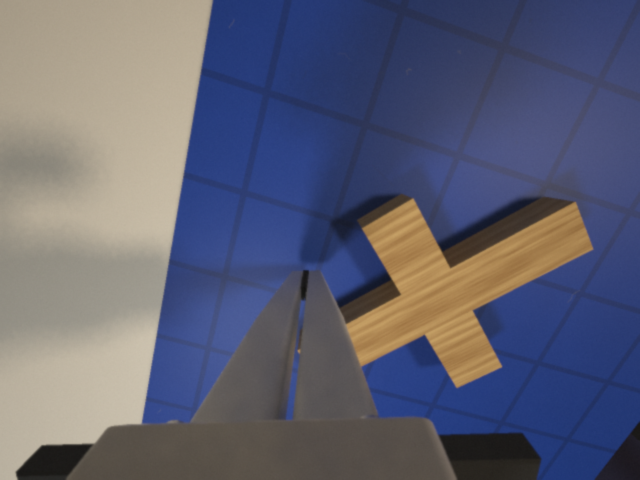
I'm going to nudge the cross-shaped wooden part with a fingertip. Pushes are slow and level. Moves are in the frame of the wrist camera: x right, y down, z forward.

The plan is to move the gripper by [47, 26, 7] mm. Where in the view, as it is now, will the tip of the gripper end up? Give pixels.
[387, 319]

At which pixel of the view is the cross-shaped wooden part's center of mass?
[430, 294]

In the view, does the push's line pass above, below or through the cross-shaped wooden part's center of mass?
Below it

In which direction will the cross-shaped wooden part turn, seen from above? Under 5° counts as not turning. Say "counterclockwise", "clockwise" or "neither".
counterclockwise

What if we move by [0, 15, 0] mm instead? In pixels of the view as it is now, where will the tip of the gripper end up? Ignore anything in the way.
[306, 302]

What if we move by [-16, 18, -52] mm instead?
[255, 343]
